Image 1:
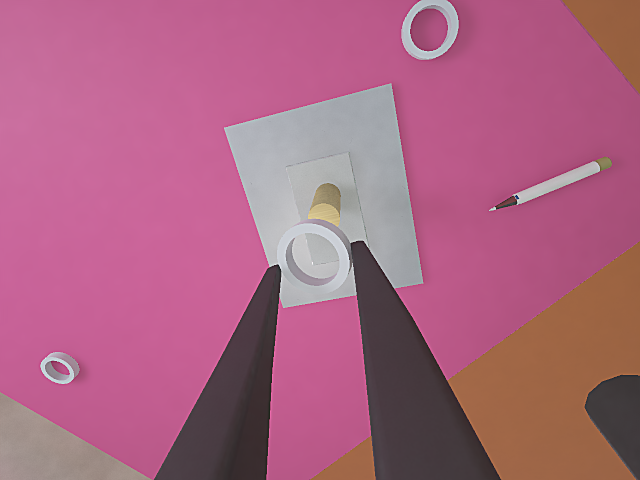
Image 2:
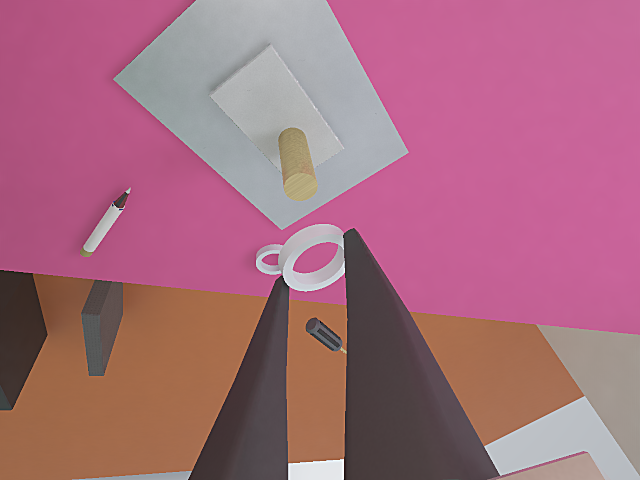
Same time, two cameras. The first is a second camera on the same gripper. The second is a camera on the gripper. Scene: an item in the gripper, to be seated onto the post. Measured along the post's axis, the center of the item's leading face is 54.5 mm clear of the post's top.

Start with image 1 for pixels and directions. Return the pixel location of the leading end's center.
(317, 253)
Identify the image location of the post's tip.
(323, 219)
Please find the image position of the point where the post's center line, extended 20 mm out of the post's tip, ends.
(321, 229)
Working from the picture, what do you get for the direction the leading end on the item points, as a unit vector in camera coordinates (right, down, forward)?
[0.31, -0.32, 0.90]
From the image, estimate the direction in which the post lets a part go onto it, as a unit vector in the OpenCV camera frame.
[0.07, -0.36, 0.93]
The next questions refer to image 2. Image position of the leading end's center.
(313, 253)
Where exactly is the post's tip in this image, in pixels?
(300, 187)
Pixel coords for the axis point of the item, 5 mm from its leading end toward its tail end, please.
(316, 259)
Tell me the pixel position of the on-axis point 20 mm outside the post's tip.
(304, 208)
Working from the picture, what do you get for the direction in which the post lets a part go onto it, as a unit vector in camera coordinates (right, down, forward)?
[-0.15, -0.68, 0.71]
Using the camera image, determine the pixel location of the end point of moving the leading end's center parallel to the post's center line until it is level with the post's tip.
(301, 188)
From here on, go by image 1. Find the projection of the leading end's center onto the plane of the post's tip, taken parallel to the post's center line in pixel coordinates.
(323, 218)
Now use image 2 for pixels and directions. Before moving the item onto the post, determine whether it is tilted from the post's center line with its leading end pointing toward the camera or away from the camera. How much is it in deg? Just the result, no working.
2° away
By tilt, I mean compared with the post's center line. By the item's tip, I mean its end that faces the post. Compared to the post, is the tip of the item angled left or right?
Left.
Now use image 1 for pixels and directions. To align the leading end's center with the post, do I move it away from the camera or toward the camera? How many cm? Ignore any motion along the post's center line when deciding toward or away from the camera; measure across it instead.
0.0 cm
